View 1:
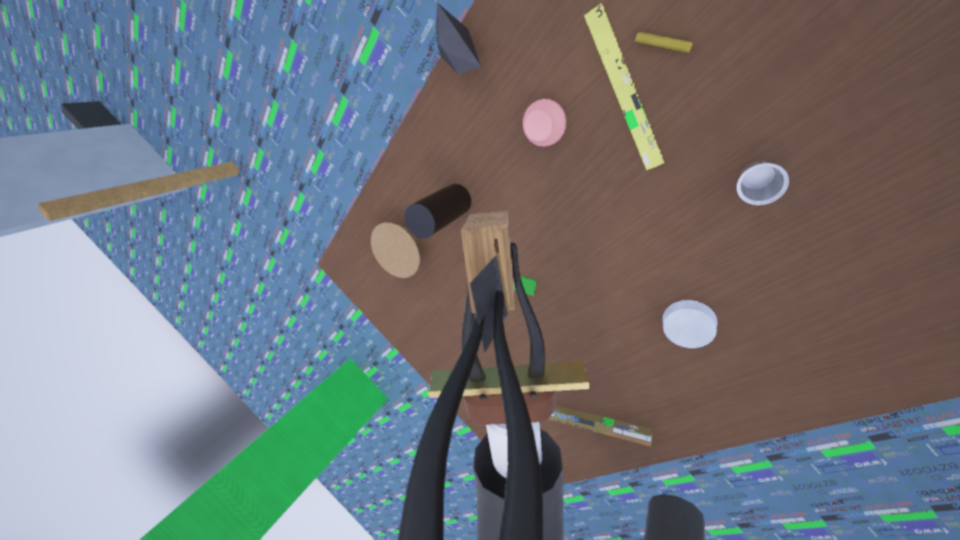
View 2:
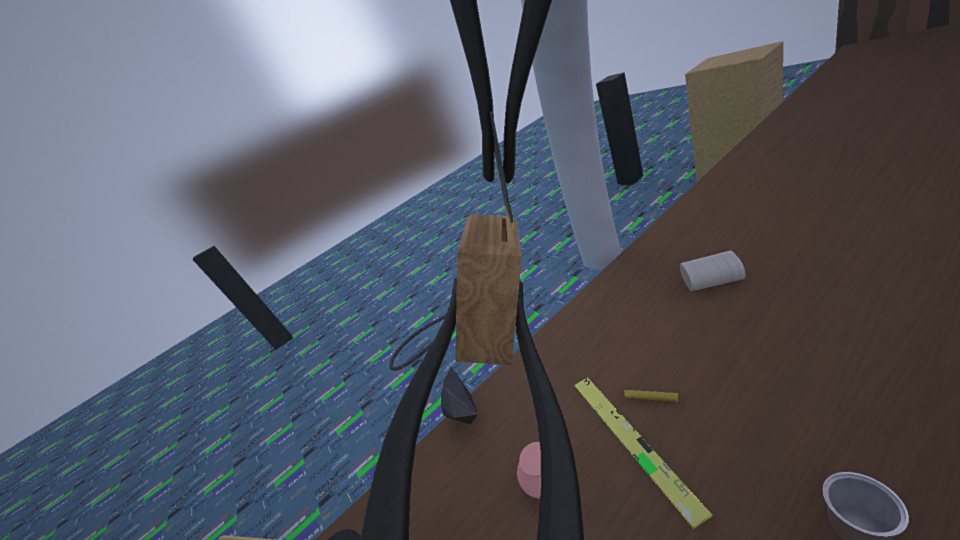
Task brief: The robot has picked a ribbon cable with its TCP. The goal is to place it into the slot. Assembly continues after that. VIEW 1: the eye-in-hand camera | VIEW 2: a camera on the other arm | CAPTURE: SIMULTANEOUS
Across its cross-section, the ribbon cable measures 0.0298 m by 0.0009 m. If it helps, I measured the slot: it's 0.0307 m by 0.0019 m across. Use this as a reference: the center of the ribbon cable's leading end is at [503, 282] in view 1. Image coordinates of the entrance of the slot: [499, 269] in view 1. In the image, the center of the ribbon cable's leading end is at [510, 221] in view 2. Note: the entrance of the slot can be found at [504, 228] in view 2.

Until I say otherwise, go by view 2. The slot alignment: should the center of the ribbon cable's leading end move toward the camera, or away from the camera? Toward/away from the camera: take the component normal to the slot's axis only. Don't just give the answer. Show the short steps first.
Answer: View 2: leading end at [510, 221], slot at [504, 228]
View 1: leading end at [503, 282], slot at [499, 269]
Let g be the gap along the axis, d the offset away from view 2's camera, and s the offset to the right in view 2
s ≈ 2.0 mm
In view 2 it looks 3.0 mm out along the axis: 0.95 g + 0.3 d = 3.0
In view 1 it looks 5.9 mm out along the axis: 0.3 g - 0.95 d - 0.12 s = 5.9
Solving: g = 4.7 mm, d = -5.0 mm
=> away
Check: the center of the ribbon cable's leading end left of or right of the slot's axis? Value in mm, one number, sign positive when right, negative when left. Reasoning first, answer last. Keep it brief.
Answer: Leading end at [510, 221], slot at [504, 228]
Gap along the axis ≈ 4.7 mm
Pushed straight in, it lands at [509, 232]
Its miss has a component of 5.2 px right
Scale that way ≈ 2.53 px/mm
Offset = 5.2 / 2.53 = 2.1 mm
=> 2.1
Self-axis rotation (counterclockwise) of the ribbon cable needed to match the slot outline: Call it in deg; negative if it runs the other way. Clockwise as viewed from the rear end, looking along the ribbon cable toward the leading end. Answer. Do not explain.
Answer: -4
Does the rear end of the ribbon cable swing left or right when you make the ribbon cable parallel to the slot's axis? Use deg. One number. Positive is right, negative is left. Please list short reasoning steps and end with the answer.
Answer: Leading end at [510, 221]
20 mm back along its center line: [500, 169]
If it were straight, that would be at [514, 167]
The difference has a component of 13.8 px left
At about 2.76 px/mm, that's 13.8 / 2.76 = 5.0 mm
Its rear end leans asin(5.0 / 20) = 14° that way, so its leading end points right
=> 14
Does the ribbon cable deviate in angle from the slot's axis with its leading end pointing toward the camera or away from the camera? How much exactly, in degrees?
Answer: away, 2°
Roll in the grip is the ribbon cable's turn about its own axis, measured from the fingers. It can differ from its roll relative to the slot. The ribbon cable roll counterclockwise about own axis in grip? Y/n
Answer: yes
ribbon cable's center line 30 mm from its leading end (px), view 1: [485, 308]
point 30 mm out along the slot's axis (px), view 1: [497, 291]
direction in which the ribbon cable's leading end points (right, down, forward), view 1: [0.31, -0.33, 0.89]
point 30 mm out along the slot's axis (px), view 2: [509, 150]
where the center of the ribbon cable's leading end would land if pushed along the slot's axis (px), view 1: [503, 279]
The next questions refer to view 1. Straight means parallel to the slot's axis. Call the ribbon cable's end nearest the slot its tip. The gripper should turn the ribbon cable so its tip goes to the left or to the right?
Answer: So the tip goes to the left.
